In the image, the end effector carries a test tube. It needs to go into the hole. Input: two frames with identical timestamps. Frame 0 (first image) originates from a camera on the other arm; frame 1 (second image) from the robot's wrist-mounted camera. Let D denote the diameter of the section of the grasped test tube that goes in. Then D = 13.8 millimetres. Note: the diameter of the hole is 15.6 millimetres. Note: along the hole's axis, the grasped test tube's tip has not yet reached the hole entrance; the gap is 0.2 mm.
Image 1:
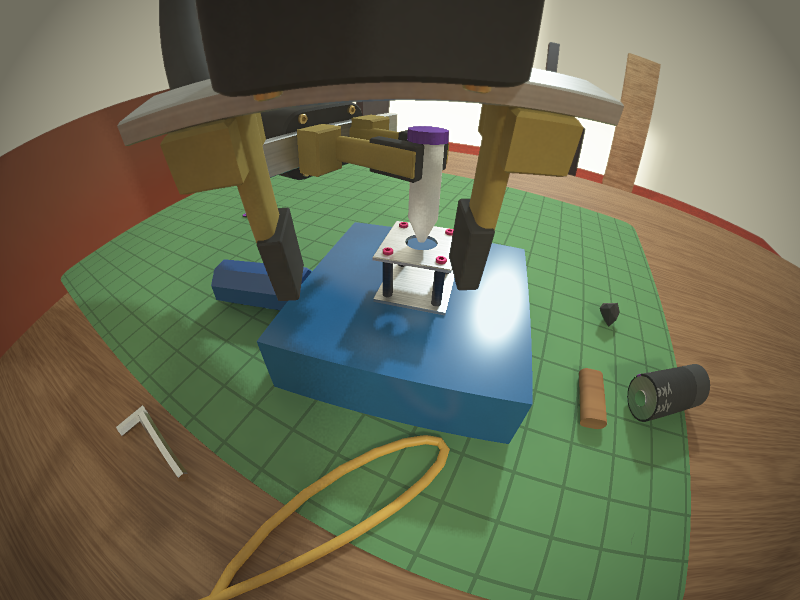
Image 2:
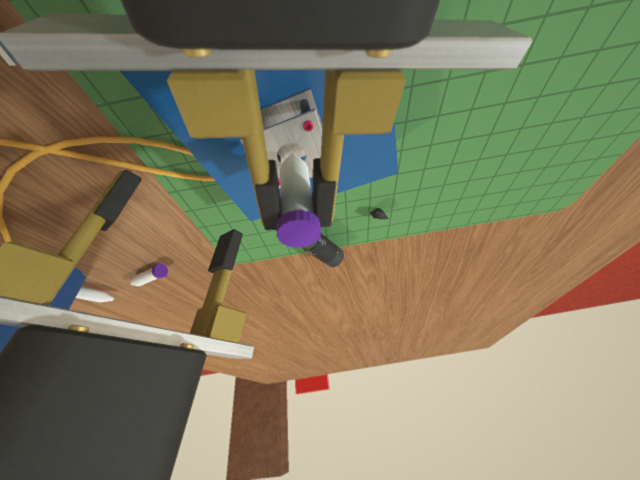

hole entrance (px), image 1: [421, 242]
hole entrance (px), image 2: [291, 156]
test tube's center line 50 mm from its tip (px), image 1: [428, 137]
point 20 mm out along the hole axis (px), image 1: [424, 203]
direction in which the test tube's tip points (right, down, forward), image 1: [-0.03, 0.77, 0.63]
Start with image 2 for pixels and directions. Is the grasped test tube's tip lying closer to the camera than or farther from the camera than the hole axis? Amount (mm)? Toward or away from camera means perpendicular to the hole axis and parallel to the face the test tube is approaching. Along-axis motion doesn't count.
0 mm
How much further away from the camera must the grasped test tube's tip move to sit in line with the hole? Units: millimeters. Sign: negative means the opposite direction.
0
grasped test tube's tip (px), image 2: [292, 155]
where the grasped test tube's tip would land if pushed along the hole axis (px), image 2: [292, 155]
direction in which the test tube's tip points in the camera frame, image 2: [-0.10, -0.78, 0.62]
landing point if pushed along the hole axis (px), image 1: [421, 241]
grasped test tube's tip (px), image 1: [421, 240]
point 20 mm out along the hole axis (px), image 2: [293, 180]
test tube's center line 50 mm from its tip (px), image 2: [298, 227]
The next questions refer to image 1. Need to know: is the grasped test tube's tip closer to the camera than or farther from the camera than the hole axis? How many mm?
farther, 1 mm
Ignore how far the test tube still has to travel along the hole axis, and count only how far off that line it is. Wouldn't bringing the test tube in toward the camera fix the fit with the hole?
Yes
